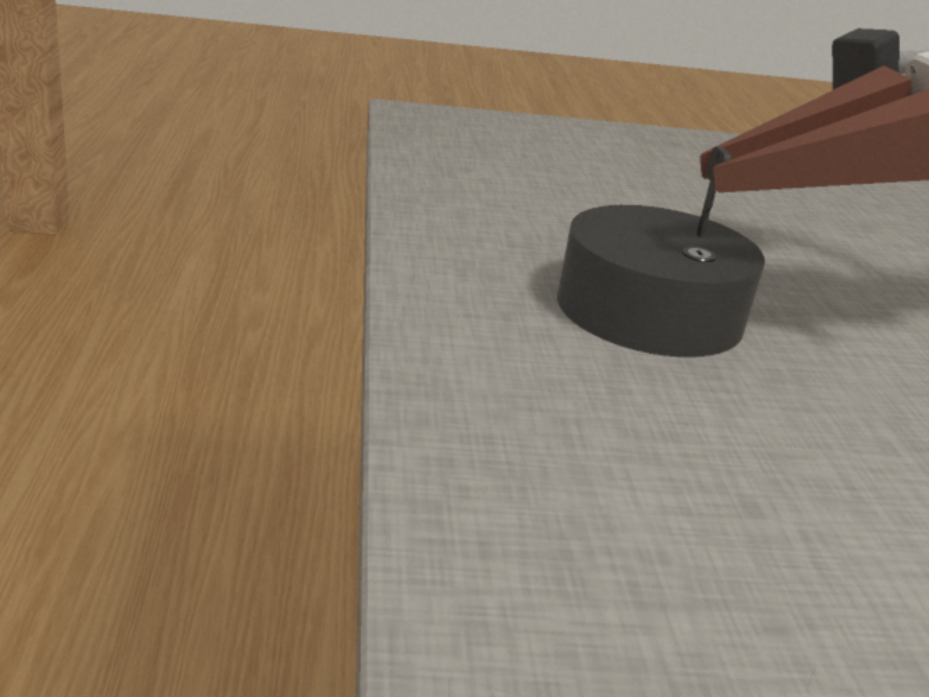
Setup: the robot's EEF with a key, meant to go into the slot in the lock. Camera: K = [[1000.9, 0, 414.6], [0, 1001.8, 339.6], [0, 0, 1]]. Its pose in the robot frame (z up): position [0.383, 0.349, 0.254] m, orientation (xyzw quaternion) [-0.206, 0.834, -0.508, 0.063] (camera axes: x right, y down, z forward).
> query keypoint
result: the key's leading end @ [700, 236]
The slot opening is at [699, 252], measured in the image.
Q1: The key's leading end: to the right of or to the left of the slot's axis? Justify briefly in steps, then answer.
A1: Tip at [700, 236], slot at [699, 252]
Gap along the axis ≈ 10.2 mm
Pushed straight in, it lands at [695, 253]
Its miss has a component of 3.6 px to the left
Scale that way ≈ 1.85 px/mm
Offset = 3.6 / 1.85 = 1.9 mm
Final answer: left
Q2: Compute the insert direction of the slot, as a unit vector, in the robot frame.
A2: [0.00, 0.00, -1.00]
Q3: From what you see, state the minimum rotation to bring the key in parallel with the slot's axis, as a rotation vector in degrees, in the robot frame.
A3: [0, 0, 0]
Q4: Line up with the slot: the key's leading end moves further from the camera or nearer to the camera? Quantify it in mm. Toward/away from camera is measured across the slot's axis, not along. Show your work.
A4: Tip at [700, 236], slot at [699, 252]
Gap along the axis ≈ 10.2 mm
Pushed straight in, it lands at [695, 253]
Its miss has a component of 1.5 px nearer to the camera
Scale that way ≈ 0.64 px/mm
Offset = 1.5 / 0.64 = 2.3 mm
Final answer: 2.3 mm further
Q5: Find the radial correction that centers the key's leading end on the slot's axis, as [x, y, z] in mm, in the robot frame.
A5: [-1.8, -2.4, 0.0]
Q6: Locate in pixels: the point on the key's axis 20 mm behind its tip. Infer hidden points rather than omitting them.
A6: [708, 202]
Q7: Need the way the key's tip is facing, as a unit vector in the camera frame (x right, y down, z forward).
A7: [-0.11, 0.87, 0.48]
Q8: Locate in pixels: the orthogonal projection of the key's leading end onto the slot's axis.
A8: [703, 236]
